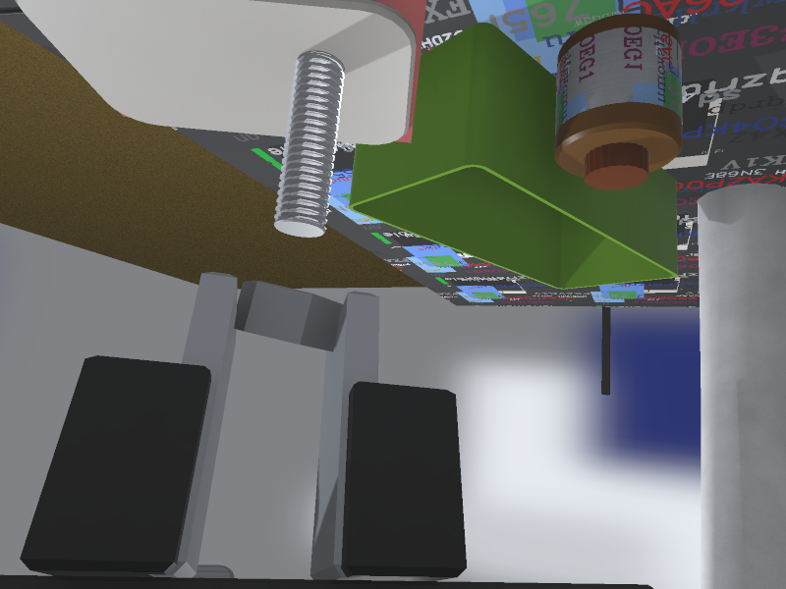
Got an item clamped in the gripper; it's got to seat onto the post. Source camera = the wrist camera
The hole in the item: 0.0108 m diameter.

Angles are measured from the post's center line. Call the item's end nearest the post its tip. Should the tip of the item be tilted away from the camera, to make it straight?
Yes
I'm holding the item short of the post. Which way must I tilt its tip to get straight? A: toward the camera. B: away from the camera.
B
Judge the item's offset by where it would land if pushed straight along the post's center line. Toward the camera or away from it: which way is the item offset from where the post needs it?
Toward
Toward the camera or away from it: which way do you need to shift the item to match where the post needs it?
Away
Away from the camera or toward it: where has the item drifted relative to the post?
Toward it
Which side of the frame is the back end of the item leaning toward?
Left
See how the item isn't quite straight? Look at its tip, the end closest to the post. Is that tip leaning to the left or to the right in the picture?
Right
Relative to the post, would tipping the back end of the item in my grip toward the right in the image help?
Yes
